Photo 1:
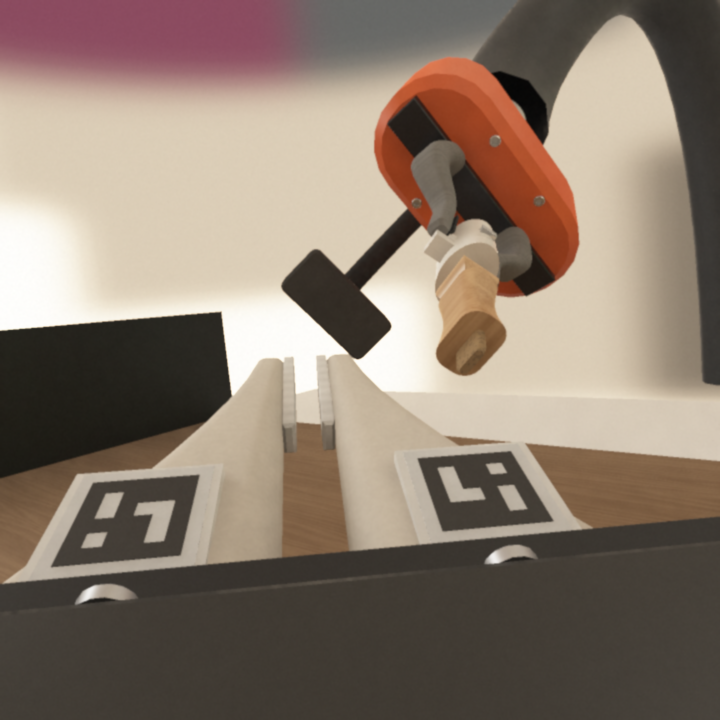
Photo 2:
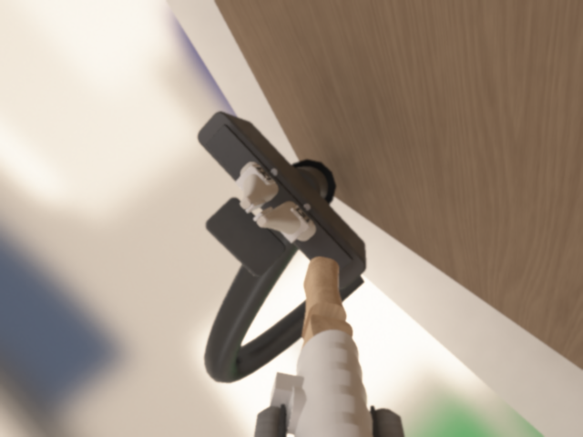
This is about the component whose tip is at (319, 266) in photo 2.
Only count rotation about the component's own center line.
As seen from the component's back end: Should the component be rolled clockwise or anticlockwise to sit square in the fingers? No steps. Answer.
Anticlockwise
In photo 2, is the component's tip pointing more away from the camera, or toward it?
Away
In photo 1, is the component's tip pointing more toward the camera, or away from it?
Toward
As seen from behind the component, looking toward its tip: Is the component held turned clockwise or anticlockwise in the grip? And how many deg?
16° clockwise
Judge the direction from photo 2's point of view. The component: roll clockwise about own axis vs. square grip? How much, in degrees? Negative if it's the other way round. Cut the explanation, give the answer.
16
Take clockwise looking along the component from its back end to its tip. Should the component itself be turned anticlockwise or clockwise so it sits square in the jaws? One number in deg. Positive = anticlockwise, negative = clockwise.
16
